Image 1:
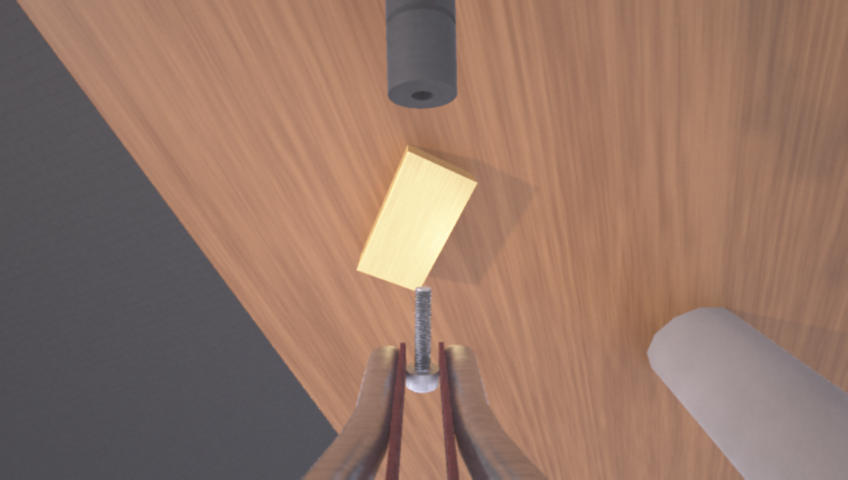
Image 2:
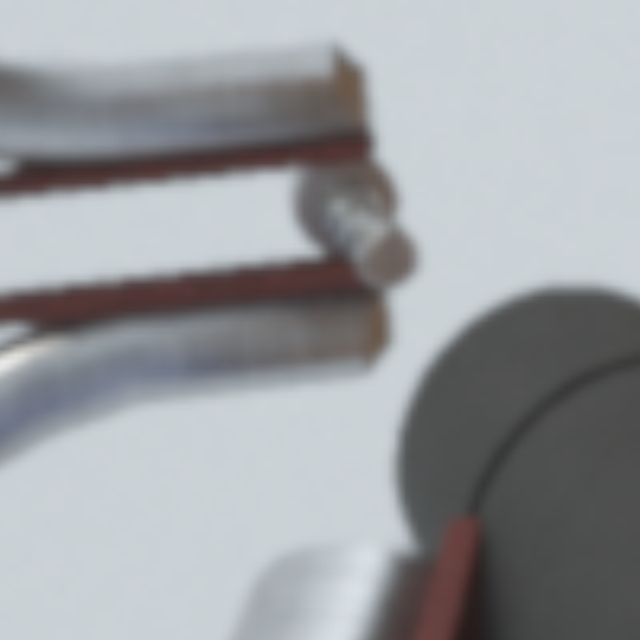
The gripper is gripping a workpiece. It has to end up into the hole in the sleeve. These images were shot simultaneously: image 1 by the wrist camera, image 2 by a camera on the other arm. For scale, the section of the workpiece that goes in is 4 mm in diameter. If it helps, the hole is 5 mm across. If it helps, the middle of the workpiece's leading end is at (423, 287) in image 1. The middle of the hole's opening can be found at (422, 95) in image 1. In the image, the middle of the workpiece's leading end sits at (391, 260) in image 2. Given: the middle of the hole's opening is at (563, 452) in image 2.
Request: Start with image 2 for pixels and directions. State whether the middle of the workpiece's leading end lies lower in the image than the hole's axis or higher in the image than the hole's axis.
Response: higher
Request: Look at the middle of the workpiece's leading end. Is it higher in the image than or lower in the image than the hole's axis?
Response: higher
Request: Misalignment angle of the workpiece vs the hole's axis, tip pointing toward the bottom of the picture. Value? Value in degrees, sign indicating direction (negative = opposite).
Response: +2
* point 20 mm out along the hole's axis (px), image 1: (424, 186)
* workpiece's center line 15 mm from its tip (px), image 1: (422, 353)
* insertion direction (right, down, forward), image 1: [-0.02, -1.00, -0.03]
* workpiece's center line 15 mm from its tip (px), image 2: (354, 214)
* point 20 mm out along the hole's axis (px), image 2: (470, 352)
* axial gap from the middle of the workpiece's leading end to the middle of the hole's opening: 42.9 mm
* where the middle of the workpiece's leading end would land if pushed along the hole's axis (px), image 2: (557, 436)
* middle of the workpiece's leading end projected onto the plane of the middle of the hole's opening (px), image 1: (418, 95)
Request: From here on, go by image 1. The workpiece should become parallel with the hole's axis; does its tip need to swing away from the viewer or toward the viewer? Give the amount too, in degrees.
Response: 0°
